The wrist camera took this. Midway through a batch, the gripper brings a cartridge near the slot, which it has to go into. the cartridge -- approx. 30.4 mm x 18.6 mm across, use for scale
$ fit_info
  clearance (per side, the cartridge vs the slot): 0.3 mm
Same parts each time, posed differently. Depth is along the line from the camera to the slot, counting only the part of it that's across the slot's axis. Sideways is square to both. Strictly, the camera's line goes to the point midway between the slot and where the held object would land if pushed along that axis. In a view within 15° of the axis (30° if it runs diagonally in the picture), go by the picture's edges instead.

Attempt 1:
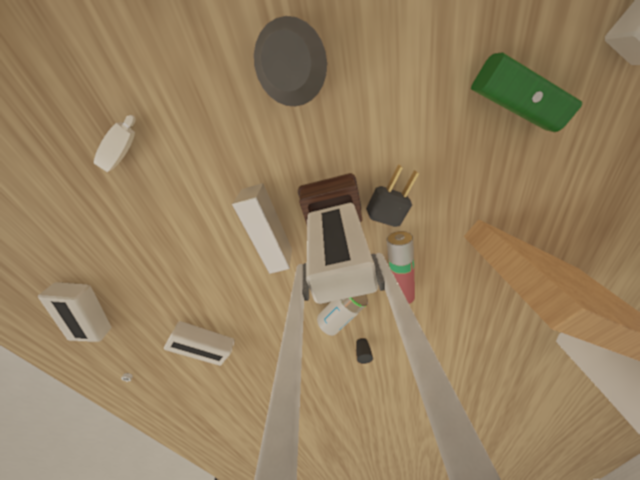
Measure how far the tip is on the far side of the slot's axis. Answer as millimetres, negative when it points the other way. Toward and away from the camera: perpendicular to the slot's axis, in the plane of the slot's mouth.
0
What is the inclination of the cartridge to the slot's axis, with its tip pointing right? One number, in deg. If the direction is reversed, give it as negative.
-0.5
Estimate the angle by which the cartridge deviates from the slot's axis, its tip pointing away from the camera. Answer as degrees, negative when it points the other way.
0.0

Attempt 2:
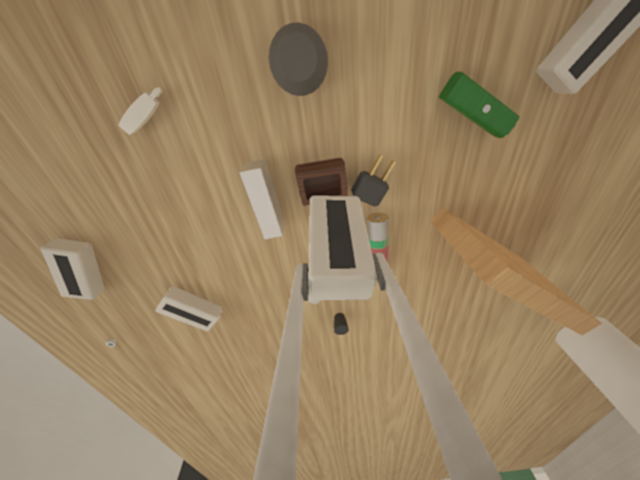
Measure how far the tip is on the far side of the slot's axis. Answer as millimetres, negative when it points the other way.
-6
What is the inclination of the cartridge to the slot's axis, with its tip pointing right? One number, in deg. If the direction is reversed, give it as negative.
4.0
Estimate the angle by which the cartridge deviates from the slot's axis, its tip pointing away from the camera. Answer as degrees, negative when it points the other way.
-11.2

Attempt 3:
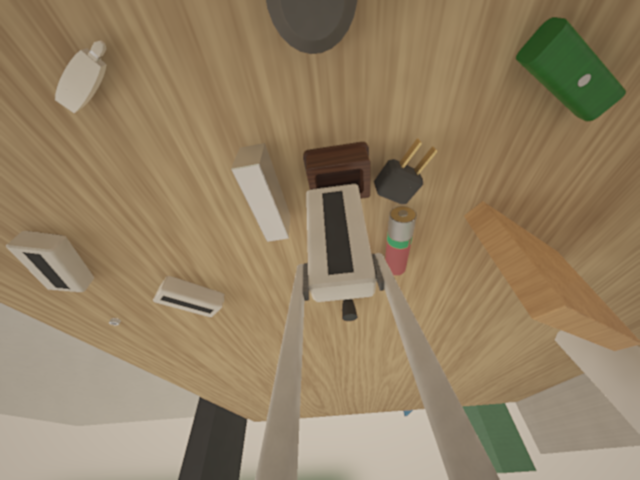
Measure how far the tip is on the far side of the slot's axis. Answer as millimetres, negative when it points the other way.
-1
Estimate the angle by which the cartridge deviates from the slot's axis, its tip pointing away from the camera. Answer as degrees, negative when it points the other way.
-8.2

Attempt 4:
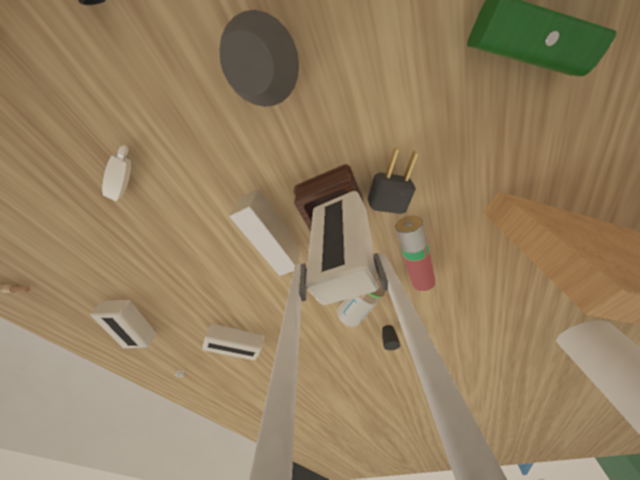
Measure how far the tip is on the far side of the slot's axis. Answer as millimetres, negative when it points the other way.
-3
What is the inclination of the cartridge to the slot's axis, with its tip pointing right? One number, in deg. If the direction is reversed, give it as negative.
2.6
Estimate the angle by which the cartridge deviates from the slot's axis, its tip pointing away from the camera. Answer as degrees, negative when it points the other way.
-4.7

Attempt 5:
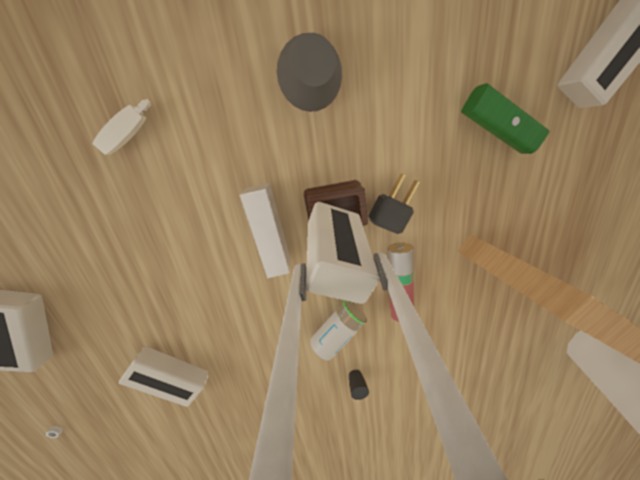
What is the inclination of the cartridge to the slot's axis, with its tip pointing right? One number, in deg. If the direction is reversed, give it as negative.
10.1
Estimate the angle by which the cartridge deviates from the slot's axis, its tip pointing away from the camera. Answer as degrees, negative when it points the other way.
-7.7

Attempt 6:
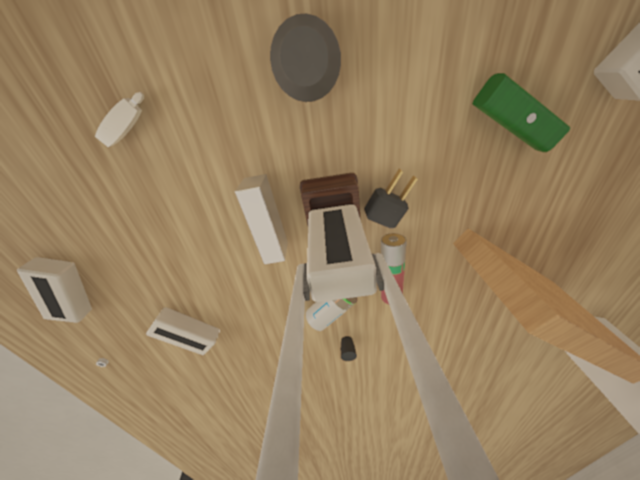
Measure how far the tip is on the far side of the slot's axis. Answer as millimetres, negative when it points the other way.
0
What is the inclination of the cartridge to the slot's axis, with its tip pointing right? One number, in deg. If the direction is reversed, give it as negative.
0.0
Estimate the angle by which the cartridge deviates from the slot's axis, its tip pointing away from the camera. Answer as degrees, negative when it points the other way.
0.0

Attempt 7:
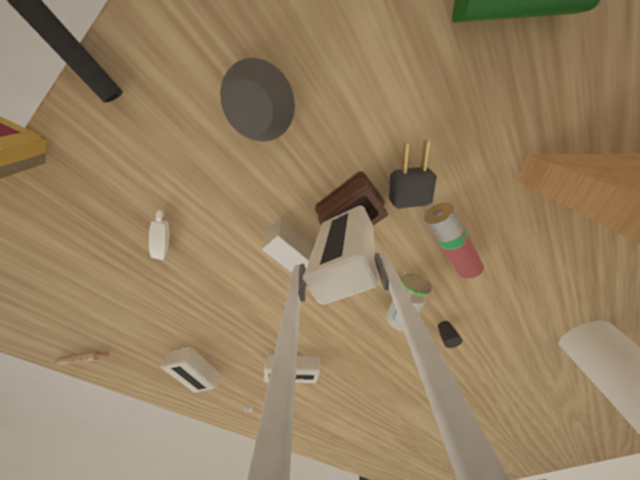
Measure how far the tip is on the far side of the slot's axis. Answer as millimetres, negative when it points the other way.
2
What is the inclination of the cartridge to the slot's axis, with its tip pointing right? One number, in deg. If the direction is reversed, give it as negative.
8.5
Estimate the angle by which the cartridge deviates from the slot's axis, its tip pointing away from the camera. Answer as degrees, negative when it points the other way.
8.9

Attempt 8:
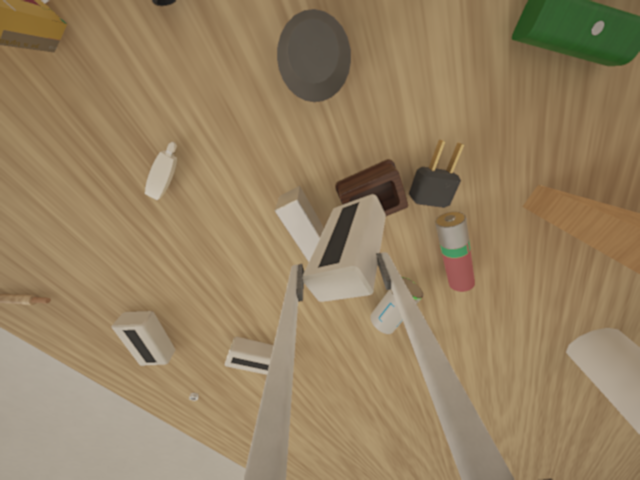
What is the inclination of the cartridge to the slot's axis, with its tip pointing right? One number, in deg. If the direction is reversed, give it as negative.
19.4
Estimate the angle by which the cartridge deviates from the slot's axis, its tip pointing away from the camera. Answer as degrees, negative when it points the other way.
-0.8
